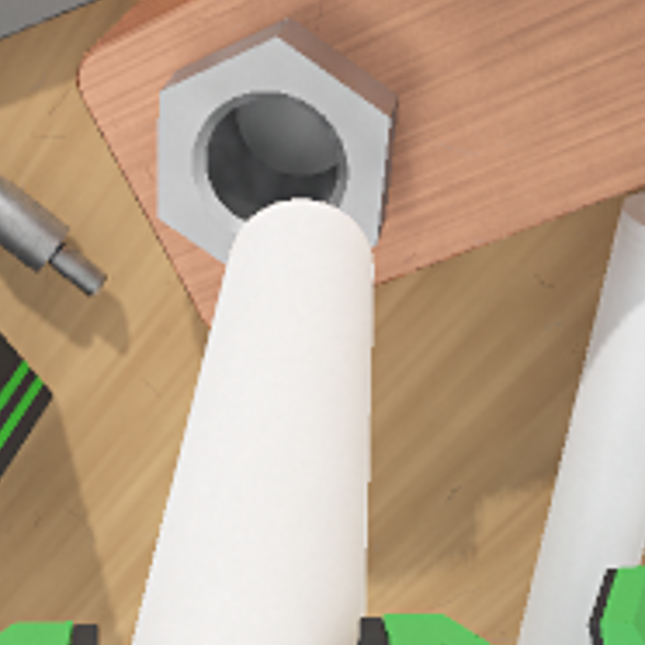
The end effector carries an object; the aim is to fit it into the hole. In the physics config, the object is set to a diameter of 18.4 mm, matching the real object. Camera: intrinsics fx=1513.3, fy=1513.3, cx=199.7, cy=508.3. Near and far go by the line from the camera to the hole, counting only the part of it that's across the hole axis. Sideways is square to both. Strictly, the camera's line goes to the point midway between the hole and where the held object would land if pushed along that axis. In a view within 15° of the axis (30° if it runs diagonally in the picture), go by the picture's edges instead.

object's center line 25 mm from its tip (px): [289, 351]
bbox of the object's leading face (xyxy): [229, 199, 373, 336]
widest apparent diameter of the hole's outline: 136 px
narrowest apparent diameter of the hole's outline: 126 px
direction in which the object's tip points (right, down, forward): [0.11, -0.51, 0.86]
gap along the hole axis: 39.6 mm
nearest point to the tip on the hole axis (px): [209, 280]
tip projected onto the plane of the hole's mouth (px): [348, 158]
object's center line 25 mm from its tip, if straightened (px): [261, 360]
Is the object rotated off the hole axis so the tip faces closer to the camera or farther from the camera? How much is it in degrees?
6° farther
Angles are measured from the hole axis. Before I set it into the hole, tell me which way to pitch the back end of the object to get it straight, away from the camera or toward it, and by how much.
Away from the camera by 6°
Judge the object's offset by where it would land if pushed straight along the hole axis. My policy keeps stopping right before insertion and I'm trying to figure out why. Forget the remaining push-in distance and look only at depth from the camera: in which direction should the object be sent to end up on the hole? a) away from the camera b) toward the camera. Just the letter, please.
a
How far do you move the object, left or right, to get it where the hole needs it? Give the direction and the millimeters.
10.0 mm left
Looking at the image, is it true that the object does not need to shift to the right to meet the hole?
Yes
